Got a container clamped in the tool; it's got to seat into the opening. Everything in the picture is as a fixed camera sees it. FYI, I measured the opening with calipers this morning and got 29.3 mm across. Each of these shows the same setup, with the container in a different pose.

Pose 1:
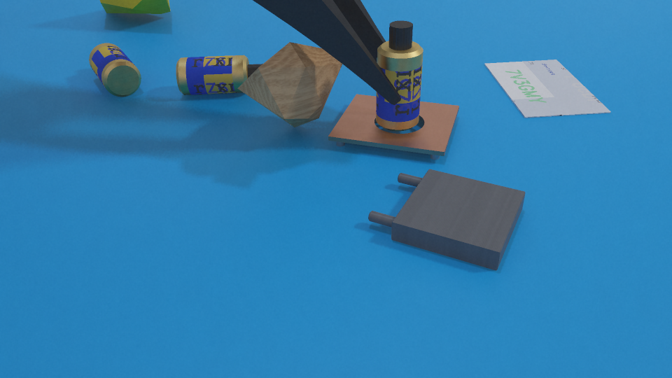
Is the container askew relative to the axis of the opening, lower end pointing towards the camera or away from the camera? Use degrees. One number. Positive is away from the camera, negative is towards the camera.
0
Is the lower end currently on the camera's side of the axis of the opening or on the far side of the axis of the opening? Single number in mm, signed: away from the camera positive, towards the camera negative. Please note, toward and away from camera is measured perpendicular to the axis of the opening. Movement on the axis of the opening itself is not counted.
-2
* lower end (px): [397, 122]
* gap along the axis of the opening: 0 mm

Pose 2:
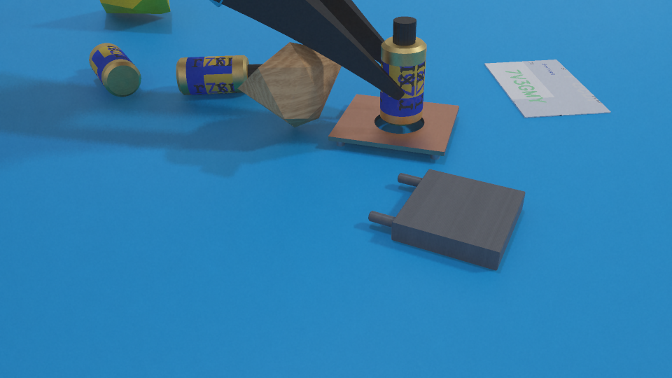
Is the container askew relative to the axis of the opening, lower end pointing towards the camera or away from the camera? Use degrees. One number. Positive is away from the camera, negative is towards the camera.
0
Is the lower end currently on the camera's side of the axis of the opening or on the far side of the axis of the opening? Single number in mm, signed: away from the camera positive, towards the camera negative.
4
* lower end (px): [400, 117]
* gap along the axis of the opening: 1 mm

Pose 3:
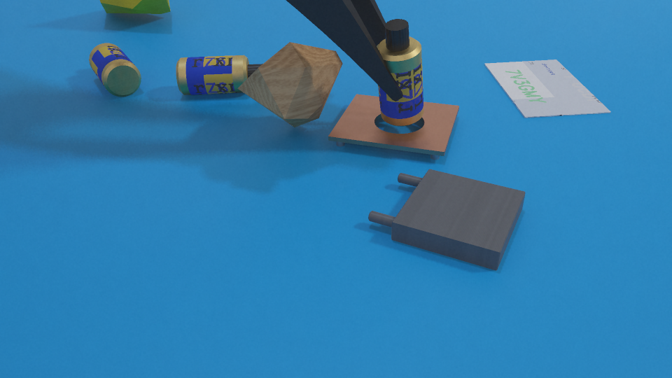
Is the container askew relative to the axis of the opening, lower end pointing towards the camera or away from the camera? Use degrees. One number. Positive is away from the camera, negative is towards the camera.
10
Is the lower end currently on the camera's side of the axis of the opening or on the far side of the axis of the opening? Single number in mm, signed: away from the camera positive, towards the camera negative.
2
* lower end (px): [402, 115]
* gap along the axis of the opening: 3 mm
